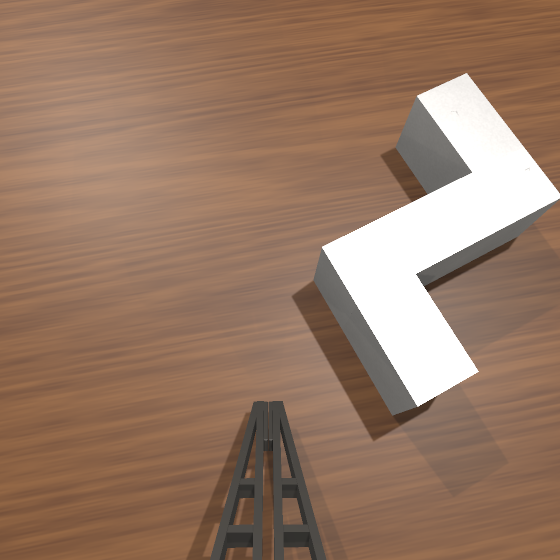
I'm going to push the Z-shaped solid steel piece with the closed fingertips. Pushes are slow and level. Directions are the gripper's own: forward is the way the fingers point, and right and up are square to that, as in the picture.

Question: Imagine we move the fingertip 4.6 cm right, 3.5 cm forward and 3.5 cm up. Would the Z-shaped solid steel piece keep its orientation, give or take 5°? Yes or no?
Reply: Yes
